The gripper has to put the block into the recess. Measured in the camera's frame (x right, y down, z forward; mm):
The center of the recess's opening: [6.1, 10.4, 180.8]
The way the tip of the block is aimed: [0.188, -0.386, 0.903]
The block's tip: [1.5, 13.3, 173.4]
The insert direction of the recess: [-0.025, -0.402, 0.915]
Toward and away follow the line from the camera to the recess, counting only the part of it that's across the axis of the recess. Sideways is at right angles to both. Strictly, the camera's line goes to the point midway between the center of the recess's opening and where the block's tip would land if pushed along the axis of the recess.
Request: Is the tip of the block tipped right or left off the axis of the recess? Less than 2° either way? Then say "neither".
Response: right
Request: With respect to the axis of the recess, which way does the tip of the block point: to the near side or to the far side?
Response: far side
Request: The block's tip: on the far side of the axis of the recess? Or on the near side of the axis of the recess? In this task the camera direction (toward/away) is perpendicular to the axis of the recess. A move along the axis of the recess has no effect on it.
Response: near side
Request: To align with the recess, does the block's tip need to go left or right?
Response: right
